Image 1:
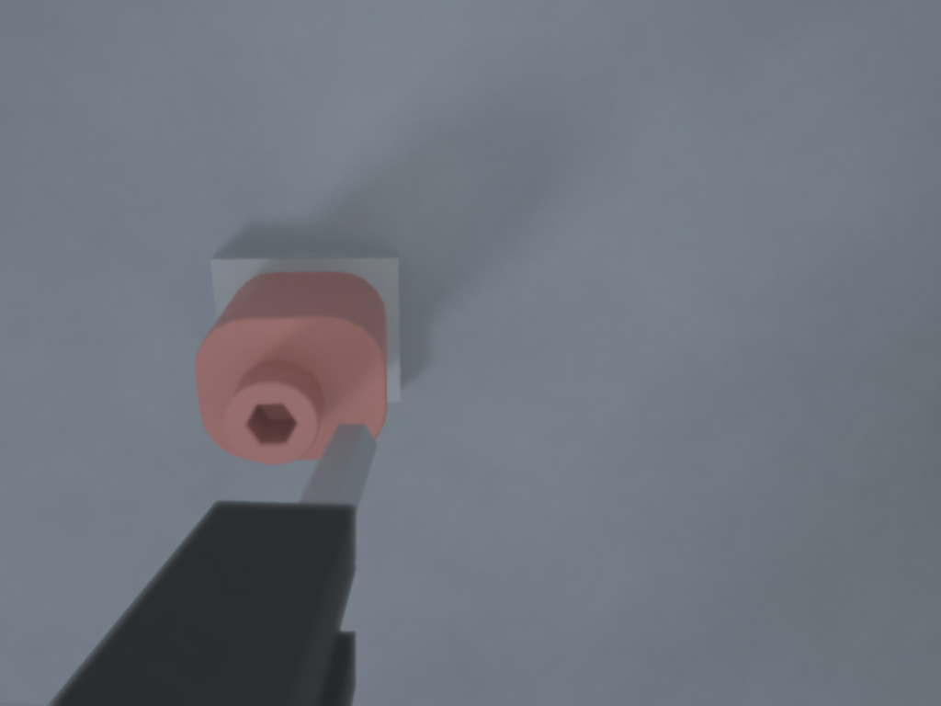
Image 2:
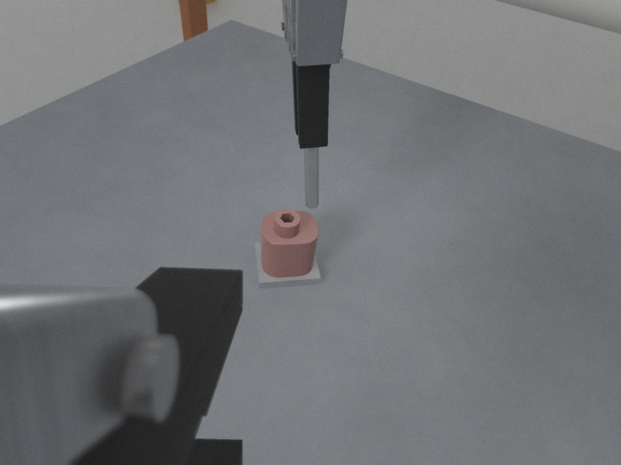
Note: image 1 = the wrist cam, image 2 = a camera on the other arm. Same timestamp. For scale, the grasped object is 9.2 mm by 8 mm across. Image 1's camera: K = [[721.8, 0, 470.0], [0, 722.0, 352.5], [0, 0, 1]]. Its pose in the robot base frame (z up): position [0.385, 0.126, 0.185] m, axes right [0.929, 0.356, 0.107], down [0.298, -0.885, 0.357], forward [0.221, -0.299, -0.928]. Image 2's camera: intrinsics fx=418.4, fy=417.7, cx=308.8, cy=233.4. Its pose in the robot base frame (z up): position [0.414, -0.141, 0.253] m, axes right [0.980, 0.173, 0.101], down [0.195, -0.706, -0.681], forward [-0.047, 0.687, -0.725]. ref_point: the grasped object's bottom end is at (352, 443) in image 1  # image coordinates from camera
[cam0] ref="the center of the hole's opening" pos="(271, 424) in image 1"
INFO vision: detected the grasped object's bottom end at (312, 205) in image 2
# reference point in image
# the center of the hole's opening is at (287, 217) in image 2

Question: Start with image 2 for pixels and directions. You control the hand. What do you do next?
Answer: Tilt the grasped object's rear end 7 degrees right and 5 degrees to the near side, pivoting on its tip. Move the grasped object 15.4 mm left and 4.3 mm to the near side. Then guide it straight in.
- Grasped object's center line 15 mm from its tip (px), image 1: (339, 476)
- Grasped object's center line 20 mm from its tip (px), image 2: (311, 180)
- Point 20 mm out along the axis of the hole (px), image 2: (289, 195)
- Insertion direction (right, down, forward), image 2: [-0.10, 0.68, 0.72]
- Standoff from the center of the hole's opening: 9.8 mm
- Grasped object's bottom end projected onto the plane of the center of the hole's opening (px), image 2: (310, 215)
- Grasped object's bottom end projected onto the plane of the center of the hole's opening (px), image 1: (354, 419)
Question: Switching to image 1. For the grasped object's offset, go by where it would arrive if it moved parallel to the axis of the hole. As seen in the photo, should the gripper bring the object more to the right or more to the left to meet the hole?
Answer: It should bring it more to the left.
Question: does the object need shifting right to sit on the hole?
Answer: no
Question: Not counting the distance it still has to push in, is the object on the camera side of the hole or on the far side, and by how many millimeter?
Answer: On the camera side, 4.4 mm.
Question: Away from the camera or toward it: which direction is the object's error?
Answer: Toward the camera.
